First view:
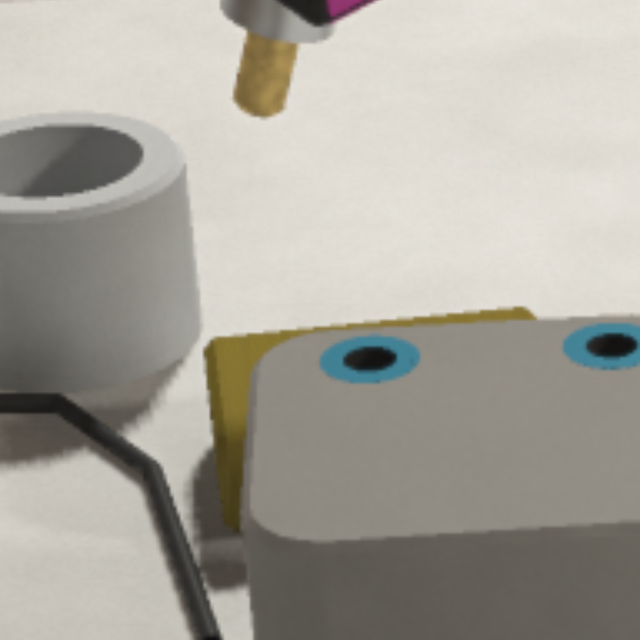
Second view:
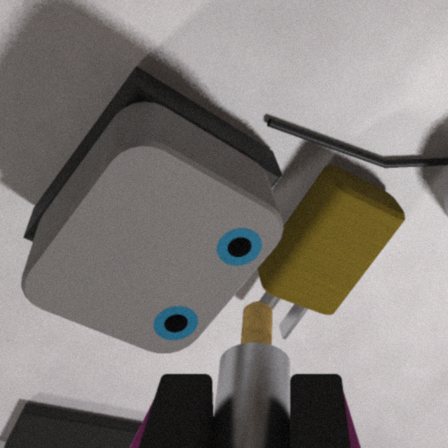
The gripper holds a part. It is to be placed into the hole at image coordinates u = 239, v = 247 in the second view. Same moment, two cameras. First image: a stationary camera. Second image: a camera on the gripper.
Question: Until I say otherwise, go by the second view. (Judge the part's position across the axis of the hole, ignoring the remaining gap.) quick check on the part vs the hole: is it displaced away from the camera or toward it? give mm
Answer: toward the camera, 12.9 mm
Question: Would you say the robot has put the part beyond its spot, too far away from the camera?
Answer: No
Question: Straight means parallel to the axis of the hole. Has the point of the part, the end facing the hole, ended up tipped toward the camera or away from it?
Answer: Toward the camera
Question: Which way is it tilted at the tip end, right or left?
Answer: right
